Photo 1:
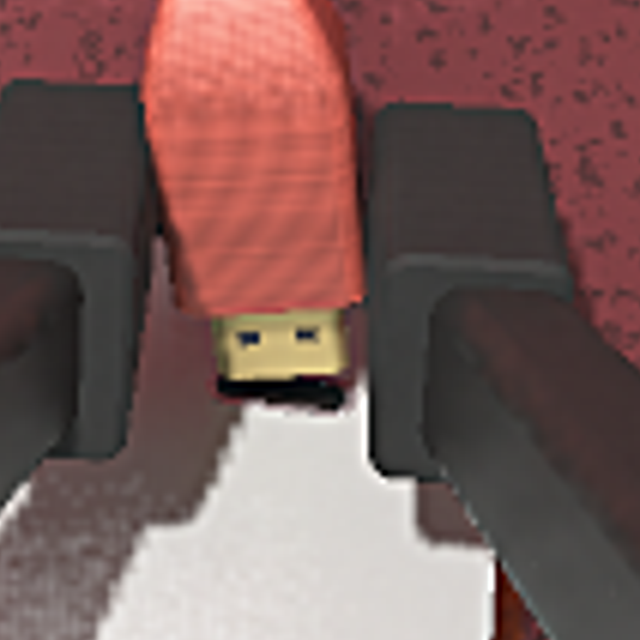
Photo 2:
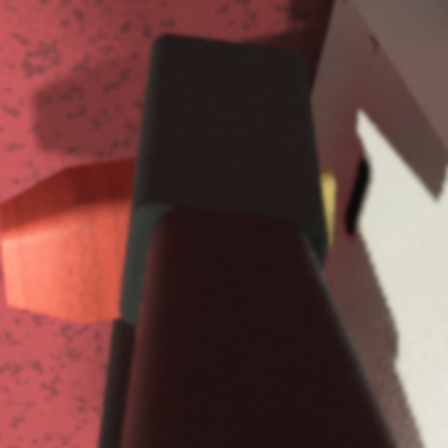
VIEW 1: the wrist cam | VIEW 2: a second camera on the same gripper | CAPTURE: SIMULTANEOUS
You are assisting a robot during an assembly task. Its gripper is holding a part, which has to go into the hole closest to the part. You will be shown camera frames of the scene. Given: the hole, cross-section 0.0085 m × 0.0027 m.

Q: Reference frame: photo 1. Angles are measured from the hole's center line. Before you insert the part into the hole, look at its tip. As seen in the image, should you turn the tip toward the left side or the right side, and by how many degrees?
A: The left side, 9 degrees
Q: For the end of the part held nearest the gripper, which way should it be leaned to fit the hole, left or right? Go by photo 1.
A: right
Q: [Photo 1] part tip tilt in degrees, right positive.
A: 9
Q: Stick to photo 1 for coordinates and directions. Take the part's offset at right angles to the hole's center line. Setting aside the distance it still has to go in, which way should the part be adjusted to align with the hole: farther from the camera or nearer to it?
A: Farther
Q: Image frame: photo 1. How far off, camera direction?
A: 1 mm too close to the camera.
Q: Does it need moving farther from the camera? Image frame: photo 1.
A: Yes.
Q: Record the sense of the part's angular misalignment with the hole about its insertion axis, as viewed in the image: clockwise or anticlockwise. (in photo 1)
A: anticlockwise
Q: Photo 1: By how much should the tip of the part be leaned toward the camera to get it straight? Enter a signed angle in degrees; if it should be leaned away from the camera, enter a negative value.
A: -2°
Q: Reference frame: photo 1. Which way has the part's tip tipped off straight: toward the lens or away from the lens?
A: Toward the lens, by 2°.
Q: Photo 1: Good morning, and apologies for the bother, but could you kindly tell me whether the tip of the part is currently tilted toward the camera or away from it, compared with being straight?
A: Toward
